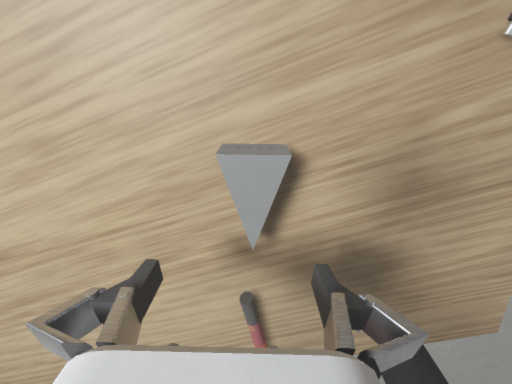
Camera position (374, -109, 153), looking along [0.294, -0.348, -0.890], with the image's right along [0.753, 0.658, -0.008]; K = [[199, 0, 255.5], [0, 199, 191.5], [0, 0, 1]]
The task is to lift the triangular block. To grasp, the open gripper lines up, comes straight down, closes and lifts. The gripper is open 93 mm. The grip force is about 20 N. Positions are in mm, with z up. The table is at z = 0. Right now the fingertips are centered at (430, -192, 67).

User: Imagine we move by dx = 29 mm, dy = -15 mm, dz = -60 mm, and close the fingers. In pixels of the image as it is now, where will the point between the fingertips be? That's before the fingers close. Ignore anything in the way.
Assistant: (257, 243)

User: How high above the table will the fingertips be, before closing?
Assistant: 7 mm

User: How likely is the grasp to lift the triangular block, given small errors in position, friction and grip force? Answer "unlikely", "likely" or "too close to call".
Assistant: unlikely
